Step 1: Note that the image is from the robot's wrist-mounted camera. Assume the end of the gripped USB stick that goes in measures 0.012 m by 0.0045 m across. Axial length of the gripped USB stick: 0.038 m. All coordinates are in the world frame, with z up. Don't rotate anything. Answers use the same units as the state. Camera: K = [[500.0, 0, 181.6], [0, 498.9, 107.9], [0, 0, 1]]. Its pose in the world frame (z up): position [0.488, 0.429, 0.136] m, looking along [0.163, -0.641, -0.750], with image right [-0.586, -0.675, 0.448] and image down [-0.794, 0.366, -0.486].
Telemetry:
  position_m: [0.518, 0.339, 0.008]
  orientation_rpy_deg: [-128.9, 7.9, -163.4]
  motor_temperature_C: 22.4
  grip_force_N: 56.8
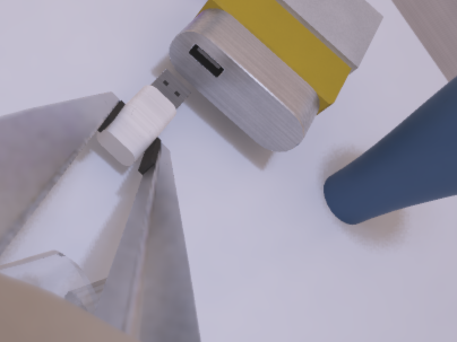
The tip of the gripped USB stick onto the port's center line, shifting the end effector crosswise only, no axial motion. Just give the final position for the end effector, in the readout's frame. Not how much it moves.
[0.515, 0.338, 0.024]

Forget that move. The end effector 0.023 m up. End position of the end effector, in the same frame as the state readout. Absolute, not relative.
[0.518, 0.339, 0.031]
